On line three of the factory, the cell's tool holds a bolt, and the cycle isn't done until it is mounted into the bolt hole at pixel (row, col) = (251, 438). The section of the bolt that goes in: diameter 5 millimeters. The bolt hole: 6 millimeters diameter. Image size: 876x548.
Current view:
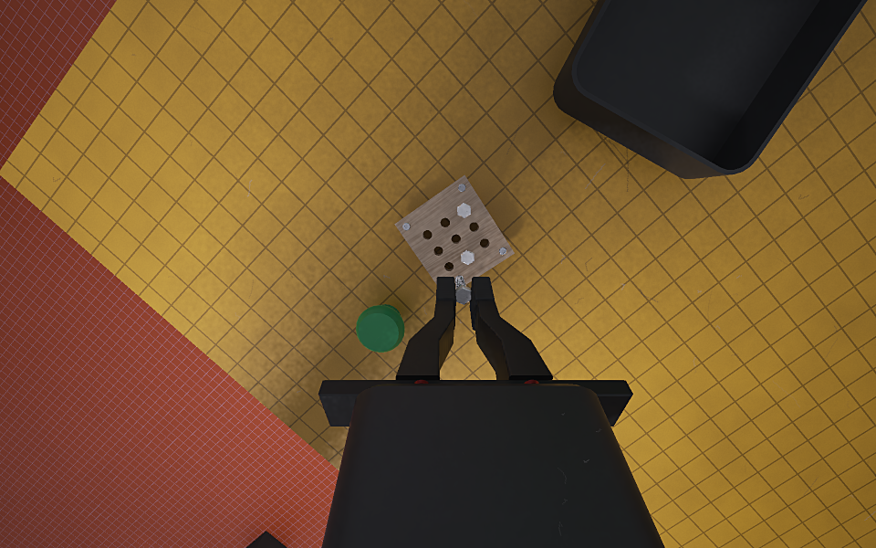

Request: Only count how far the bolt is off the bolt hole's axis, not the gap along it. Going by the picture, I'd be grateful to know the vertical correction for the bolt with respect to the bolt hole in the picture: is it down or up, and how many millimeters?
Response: Up, 11.6 mm
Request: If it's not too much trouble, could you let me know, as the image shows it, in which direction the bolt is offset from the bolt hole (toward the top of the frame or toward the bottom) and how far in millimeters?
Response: Toward the bottom of the frame, 11.6 mm
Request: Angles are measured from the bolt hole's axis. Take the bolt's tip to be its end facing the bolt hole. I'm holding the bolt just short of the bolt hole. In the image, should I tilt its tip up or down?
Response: Down
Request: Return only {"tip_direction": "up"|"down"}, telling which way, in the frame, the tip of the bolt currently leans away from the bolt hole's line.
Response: {"tip_direction": "up"}
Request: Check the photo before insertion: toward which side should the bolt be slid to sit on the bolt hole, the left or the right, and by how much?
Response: The left, 12.7 mm
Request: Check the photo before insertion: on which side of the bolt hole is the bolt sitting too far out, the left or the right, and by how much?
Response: The right, 12.7 mm
